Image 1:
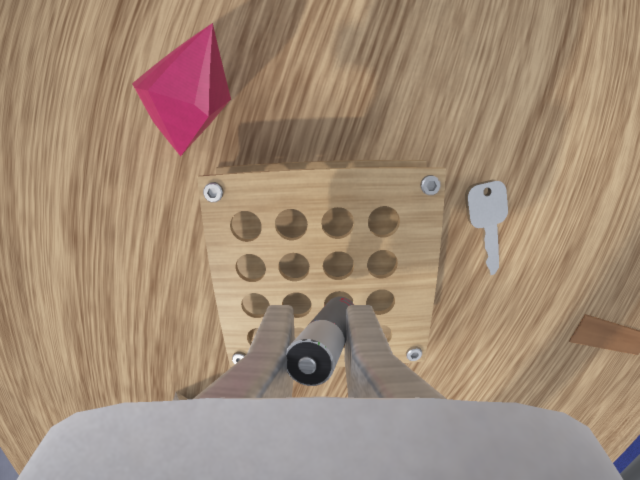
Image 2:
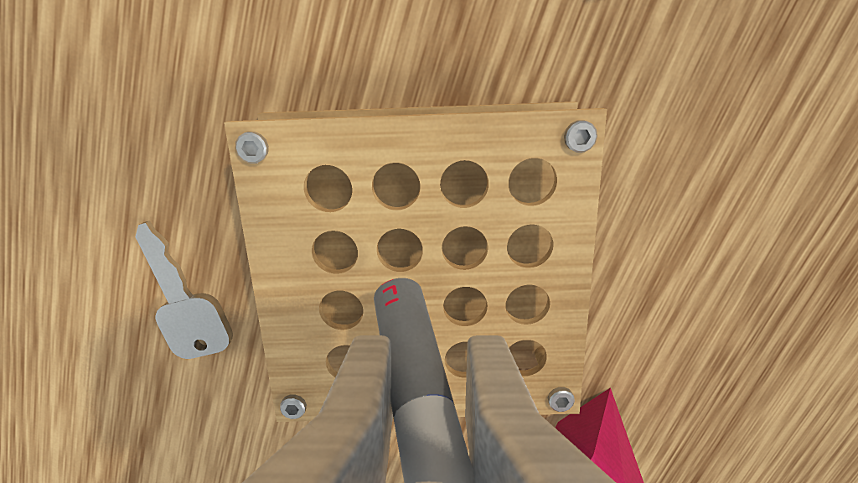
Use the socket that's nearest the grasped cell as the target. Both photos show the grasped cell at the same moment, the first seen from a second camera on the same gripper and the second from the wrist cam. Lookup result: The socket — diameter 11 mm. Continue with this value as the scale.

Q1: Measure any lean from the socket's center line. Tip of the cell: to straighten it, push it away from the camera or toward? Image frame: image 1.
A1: Toward
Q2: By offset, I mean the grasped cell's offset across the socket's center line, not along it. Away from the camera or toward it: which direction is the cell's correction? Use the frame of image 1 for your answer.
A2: Away from the camera.
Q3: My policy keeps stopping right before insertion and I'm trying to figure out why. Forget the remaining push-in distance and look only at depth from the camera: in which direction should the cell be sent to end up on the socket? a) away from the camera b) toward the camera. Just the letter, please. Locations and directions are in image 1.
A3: a
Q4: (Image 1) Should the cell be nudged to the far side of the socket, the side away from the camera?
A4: Yes
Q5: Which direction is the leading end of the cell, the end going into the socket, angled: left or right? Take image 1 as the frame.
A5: right
